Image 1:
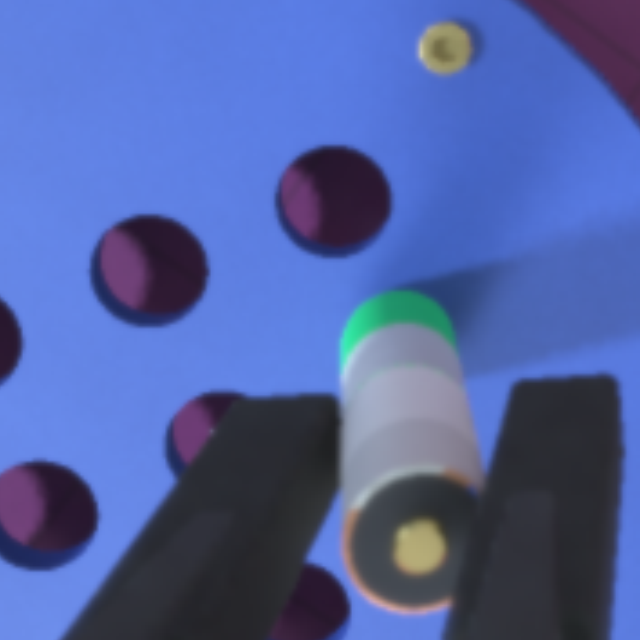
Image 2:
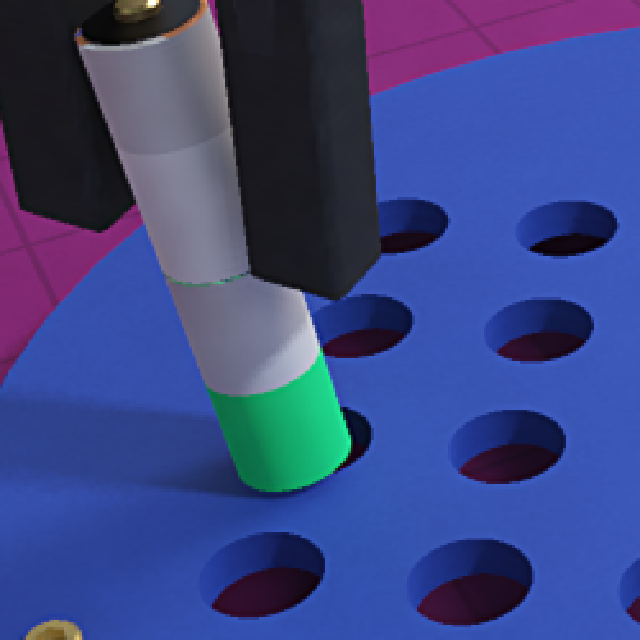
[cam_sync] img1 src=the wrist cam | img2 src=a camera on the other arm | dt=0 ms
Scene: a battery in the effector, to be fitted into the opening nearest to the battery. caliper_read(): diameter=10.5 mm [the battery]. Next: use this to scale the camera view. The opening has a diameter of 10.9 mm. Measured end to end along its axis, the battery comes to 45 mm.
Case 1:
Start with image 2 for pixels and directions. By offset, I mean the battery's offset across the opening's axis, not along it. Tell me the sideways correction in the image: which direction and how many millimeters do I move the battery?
Right, 2.0 mm
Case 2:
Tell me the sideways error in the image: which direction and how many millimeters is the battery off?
Left, 2.0 mm
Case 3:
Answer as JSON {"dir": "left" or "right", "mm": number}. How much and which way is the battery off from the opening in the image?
{"dir": "left", "mm": 2.0}
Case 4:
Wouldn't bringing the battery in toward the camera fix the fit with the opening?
No
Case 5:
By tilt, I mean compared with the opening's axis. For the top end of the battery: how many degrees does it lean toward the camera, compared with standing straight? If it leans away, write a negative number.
-4°
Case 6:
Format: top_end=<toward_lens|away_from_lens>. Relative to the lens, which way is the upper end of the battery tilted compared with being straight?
top_end=away_from_lens
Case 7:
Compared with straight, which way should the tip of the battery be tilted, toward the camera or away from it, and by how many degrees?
Away from the camera, 4°
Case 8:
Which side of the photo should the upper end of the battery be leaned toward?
The right.
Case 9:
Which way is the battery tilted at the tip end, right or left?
Right
